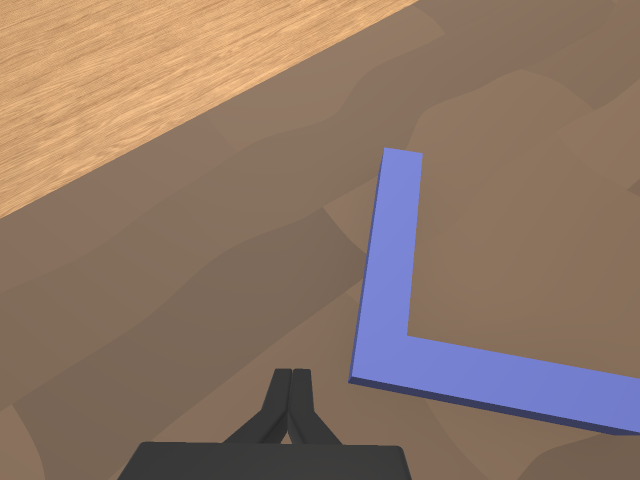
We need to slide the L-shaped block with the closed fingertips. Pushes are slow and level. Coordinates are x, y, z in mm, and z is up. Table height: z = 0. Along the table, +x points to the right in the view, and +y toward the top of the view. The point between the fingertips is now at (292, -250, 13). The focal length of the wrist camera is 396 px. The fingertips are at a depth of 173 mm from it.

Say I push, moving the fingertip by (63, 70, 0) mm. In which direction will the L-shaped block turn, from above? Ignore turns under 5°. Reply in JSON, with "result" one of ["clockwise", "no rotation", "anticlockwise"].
{"result": "clockwise"}

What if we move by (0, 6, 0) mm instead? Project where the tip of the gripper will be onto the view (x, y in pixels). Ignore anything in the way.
(293, 365)
